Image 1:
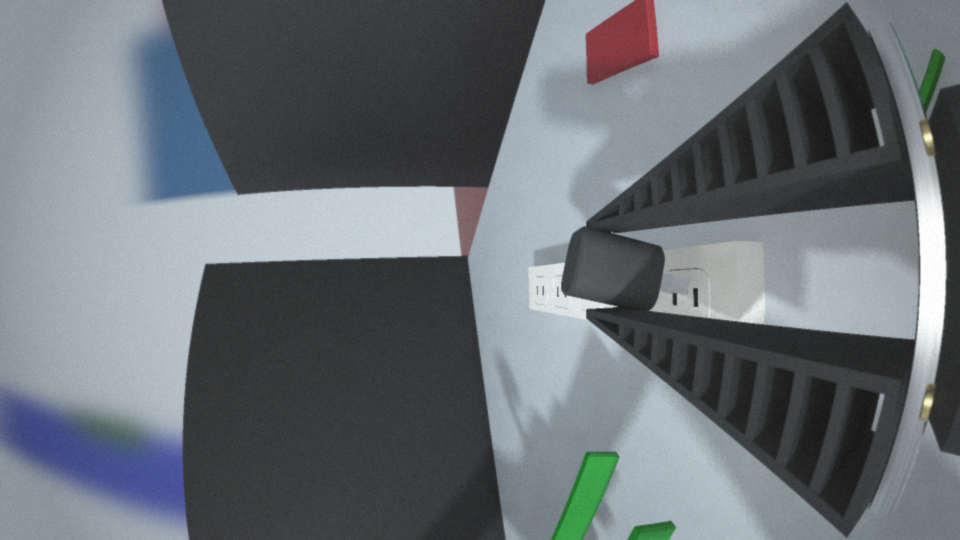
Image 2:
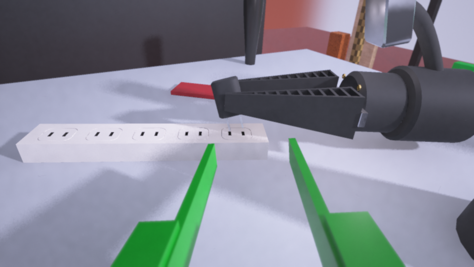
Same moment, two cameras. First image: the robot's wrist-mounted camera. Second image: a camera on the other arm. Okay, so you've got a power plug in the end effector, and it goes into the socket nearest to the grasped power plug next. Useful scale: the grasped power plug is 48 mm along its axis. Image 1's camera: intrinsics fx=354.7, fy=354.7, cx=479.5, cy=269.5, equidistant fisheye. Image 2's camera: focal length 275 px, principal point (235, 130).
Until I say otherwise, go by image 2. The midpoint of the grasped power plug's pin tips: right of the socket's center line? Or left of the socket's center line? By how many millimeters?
Left, 0.3 mm

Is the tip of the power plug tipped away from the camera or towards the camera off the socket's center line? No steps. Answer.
Towards

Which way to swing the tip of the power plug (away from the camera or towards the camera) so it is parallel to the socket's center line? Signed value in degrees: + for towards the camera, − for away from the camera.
-14

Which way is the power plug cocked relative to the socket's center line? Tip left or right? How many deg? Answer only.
Right, 16°

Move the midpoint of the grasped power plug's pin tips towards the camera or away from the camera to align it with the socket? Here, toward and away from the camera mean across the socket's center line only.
Towards

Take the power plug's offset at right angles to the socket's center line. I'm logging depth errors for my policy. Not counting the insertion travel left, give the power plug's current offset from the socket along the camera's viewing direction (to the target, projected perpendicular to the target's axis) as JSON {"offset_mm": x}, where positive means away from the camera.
{"offset_mm": 4.1}

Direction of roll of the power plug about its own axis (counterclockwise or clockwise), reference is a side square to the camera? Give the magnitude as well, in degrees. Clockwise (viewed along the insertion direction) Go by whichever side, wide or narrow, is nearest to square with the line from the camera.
Can't tell exactly from this view: somewhere between 25° clockwise and 7° counterclockwise. I'd look again from closer, or from another side.
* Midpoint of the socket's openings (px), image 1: (684, 297)
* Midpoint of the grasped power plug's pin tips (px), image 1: (680, 287)
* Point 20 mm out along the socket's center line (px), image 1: (649, 300)
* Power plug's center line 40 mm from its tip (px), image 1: (591, 265)
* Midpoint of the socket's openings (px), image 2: (236, 133)
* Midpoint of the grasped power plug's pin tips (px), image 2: (236, 128)
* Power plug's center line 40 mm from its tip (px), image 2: (226, 88)
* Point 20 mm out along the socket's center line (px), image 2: (237, 114)
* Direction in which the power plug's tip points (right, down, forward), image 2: [0.24, 0.94, 0.26]
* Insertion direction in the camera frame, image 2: [-0.03, 0.87, 0.49]
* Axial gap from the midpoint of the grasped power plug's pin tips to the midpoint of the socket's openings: 2.6 mm
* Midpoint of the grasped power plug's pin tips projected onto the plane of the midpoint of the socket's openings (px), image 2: (236, 131)
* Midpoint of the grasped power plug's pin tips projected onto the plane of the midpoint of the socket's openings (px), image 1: (684, 286)
